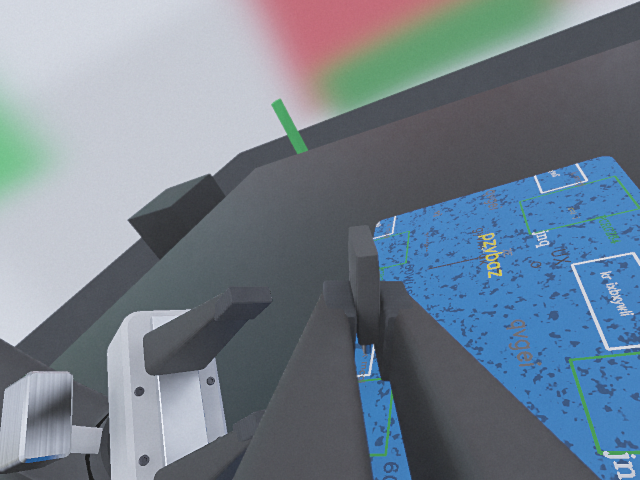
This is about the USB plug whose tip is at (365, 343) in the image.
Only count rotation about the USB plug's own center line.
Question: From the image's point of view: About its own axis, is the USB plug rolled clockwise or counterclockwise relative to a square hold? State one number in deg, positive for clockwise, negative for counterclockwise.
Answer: -4

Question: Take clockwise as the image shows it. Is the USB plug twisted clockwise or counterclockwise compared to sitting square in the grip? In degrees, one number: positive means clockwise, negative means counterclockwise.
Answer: -4
